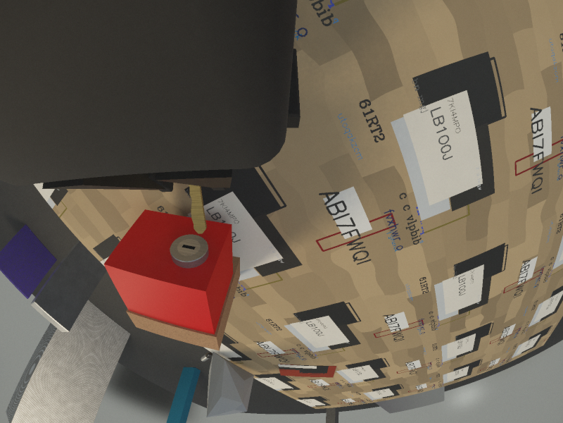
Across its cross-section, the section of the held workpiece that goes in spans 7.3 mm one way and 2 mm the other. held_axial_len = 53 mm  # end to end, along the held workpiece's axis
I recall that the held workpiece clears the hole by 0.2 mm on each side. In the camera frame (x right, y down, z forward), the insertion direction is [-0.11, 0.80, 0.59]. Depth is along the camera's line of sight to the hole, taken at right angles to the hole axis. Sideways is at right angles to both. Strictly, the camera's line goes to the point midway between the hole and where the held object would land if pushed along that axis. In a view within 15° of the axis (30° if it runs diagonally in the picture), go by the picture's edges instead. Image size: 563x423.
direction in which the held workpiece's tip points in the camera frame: [-0.01, 0.87, 0.50]
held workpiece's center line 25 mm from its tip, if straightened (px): [196, 192]
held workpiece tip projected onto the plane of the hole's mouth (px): [202, 248]
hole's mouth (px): [188, 247]

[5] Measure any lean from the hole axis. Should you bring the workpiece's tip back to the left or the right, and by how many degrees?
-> The left, 2.6°
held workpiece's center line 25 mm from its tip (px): [193, 189]

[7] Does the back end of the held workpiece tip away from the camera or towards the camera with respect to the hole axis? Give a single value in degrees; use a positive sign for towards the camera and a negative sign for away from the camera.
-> -8.2

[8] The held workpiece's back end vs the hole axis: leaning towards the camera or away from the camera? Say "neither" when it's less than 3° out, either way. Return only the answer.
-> away
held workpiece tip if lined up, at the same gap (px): [186, 231]

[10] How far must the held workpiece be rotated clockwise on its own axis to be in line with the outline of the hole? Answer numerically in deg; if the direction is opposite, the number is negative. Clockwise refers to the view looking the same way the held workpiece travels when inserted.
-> +7.0

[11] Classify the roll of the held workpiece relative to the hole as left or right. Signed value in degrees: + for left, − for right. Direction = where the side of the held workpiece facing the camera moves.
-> -7.0
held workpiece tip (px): [200, 232]
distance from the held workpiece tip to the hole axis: 8.1 mm
